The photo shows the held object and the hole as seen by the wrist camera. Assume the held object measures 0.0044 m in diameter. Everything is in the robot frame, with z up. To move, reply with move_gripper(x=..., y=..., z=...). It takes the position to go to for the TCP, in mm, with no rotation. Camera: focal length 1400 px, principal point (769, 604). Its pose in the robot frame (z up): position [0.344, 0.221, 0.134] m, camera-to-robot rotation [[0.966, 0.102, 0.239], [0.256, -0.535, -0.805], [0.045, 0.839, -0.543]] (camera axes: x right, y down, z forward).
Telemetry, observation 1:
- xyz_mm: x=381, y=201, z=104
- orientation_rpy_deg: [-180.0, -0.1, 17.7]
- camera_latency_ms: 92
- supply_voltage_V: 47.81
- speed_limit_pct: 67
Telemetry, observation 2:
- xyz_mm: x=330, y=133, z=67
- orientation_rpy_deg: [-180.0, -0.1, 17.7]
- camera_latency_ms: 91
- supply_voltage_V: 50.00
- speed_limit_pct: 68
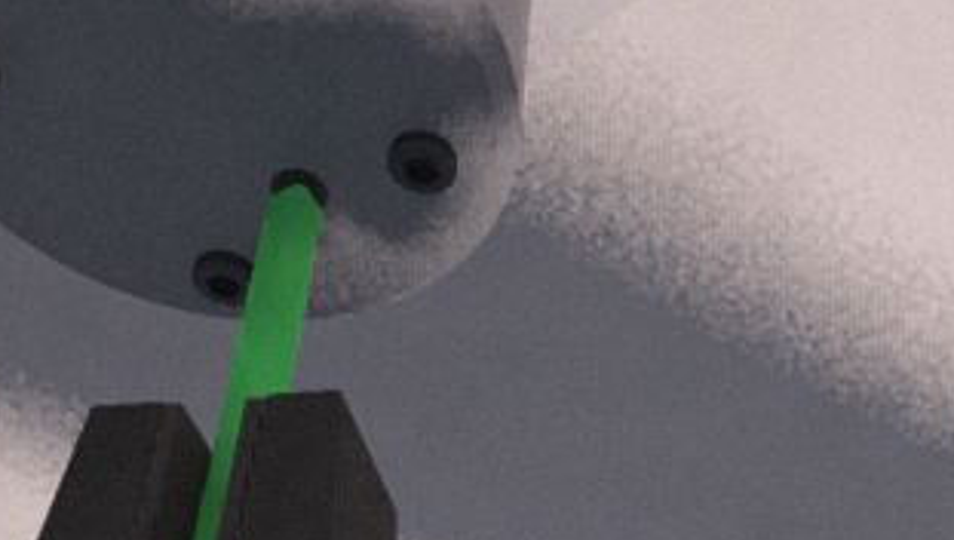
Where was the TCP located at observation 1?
x=381, y=201, z=104

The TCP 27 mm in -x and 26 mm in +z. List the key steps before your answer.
Now at x=330, y=133, z=67
Move by x=-27, y=0, z=26
x: 330 - 27 = 303
y: 133 + 0 = 133
z: 67 + 26 = 93
Final answer: move_gripper(x=303, y=133, z=93)

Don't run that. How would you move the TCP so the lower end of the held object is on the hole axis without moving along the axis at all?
move_gripper(x=330, y=133, z=67)
